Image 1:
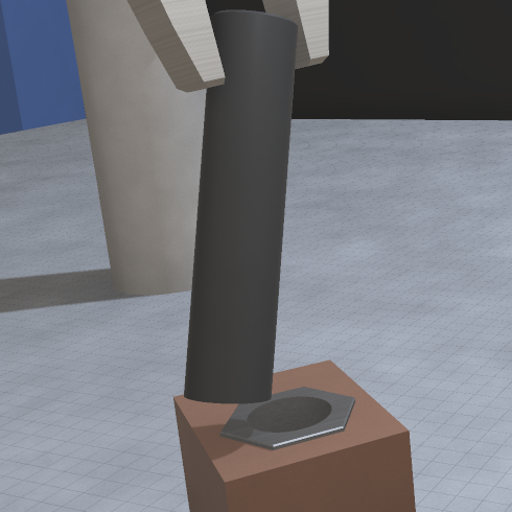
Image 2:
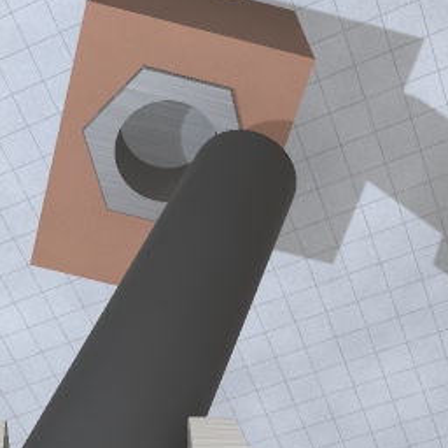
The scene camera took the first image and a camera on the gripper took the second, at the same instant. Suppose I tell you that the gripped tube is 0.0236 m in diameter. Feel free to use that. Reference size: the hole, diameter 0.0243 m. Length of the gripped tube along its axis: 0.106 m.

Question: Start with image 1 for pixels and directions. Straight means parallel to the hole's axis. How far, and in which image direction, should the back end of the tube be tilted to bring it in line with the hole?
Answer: 11° to the left

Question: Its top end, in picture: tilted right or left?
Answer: right

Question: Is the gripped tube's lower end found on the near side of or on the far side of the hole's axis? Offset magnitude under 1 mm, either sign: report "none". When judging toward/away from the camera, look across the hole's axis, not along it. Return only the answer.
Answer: near side

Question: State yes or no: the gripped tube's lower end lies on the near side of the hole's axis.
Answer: yes

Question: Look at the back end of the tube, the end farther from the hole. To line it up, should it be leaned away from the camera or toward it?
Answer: Toward it

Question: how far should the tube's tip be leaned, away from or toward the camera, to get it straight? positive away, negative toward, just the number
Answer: +13°

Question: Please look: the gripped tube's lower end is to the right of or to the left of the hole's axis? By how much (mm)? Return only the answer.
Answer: left, 16.2 mm

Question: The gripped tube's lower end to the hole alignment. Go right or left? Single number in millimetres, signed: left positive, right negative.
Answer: -16.2
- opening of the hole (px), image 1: [289, 413]
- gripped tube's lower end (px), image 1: [228, 396]
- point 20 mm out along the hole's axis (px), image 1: [282, 349]
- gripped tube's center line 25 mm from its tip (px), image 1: [234, 307]
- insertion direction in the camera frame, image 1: [0.05, 0.97, 0.24]
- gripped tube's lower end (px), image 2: [243, 179]
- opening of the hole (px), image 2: [166, 152]
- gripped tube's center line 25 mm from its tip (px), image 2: [215, 236]
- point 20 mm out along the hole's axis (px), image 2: [165, 185]
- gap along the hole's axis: 10.5 mm
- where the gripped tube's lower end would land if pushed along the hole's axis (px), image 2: [241, 162]
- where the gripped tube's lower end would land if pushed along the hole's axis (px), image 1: [232, 431]

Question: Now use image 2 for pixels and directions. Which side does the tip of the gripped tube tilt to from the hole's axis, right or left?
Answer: right

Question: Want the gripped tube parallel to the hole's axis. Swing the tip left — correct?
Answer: yes
